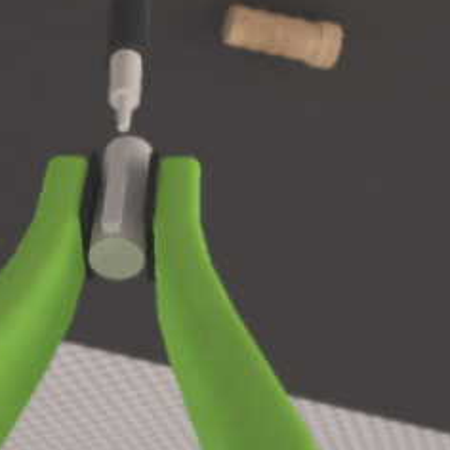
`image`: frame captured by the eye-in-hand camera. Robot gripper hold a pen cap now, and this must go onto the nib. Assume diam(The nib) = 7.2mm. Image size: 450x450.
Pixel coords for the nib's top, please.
(123, 127)
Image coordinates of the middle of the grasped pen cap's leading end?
(129, 154)
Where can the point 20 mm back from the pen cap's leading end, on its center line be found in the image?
(121, 218)
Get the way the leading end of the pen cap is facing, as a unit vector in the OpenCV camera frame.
[0.02, -0.59, 0.81]
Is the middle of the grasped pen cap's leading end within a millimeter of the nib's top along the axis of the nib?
no
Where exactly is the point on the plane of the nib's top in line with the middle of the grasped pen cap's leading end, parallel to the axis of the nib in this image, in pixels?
(130, 131)
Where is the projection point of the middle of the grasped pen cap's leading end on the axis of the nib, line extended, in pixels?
(122, 151)
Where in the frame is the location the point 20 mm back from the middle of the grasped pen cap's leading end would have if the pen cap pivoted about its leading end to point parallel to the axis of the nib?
(127, 228)
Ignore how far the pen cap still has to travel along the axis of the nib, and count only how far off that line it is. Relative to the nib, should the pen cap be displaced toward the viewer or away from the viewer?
Toward the viewer
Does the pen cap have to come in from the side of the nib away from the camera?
Yes
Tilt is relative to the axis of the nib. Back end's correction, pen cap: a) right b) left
a
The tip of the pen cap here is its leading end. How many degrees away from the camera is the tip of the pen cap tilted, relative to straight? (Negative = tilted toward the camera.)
7.3°
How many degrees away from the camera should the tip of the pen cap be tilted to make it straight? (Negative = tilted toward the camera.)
-7.3°
